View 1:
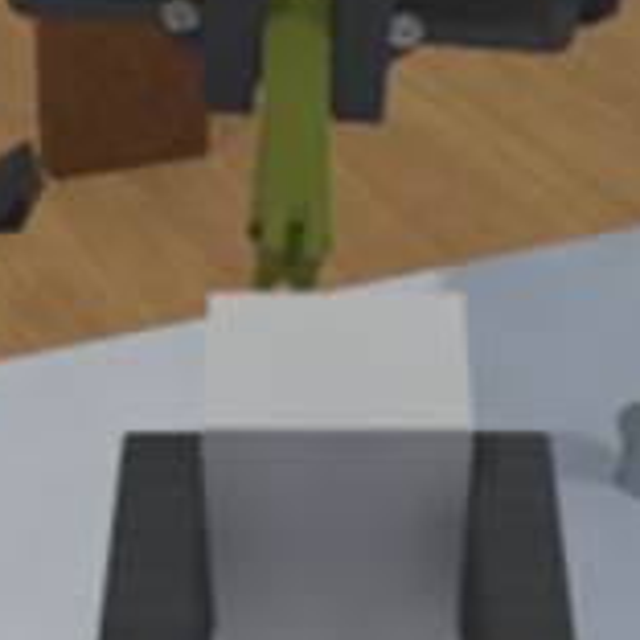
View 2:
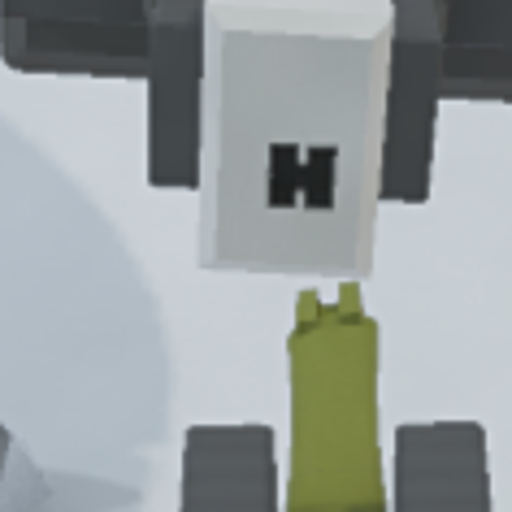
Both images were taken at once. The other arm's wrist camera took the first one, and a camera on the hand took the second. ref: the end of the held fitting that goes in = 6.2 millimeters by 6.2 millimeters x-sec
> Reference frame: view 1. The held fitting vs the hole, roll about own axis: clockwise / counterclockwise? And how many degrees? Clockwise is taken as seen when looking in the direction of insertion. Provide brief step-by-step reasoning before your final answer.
Across its tip, its midline runs from (259, 269) to (318, 280)
Matched to the hole, that would run from (258, 274) to (318, 275)
So it's rolled about 14° counterclockwise
Answer: Counterclockwise, 14°
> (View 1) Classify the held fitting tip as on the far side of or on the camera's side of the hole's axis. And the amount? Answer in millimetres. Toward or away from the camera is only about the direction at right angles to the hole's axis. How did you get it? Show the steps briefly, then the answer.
View 1: tip at (288, 274), hole at (321, 433)
View 2: tip at (333, 312), hole at (301, 177)
Let g be the gap along the axis, d the offset away from view 1's camera, and s the offset to the right in view 1
s ≈ -3.5 mm
In view 1 it looks 16.3 mm out along the axis: 0.7 g - 0.71 d - 0.01 s = 16.3
In view 2 it looks 13.2 mm out along the axis: 0.34 g + 0.94 d - 0.01 s = 13.2
Solving: g = 27.4 mm, d = 4.1 mm
Answer: Far side, 4.1 mm
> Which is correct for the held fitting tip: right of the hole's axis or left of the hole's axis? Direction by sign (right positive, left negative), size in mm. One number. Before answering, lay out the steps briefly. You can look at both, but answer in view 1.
Tip at (288, 274), hole at (321, 433)
Gap along the axis ≈ 27.4 mm
Pushed straight in, it lands at (282, 466)
Its miss has a component of 38.5 px left
Scale that way ≈ 11.03 px/mm
Offset = 38.5 / 11.03 = 3.5 mm
Answer: -3.5
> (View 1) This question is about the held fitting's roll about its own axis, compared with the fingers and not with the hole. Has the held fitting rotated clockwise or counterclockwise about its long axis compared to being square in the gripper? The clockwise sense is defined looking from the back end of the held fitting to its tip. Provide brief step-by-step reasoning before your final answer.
Across its tip, its midline runs from (259, 269) to (318, 280)
Square in the fingers, that would run from (258, 273) to (318, 276)
So it's rolled about 10° counterclockwise
Answer: Counterclockwise
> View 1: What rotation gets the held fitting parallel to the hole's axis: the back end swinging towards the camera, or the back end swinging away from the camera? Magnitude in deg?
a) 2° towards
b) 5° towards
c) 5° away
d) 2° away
d
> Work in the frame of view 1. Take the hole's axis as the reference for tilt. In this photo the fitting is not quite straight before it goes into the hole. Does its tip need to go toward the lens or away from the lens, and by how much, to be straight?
Toward the lens, 2°
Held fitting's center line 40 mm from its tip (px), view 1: (297, 51)
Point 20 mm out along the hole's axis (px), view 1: (323, 289)
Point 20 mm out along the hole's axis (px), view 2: (300, 243)
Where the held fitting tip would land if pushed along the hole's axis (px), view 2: (331, 214)
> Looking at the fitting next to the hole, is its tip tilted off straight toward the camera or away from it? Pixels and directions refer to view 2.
Its tip is tilted off away from the camera.
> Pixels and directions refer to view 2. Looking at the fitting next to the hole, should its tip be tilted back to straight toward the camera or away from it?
Its tip should be tilted back toward the camera.
